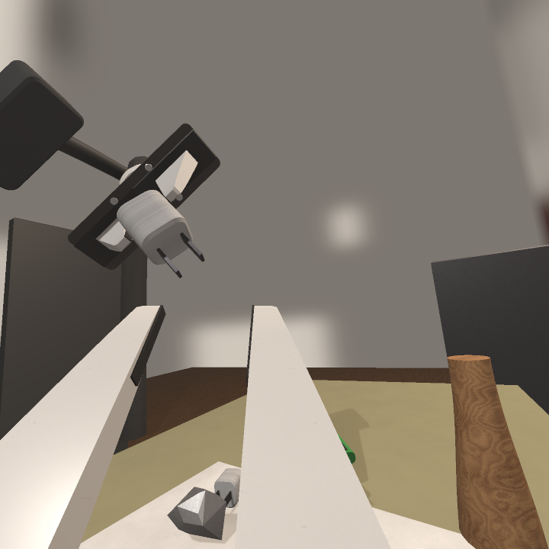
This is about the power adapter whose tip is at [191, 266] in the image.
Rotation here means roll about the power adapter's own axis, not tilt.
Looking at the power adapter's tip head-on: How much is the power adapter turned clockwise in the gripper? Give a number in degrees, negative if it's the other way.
18
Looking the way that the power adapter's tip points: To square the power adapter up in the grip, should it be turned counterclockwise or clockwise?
Clockwise
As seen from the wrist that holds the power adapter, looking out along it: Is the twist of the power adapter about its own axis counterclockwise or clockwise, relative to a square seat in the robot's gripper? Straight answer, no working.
Counterclockwise
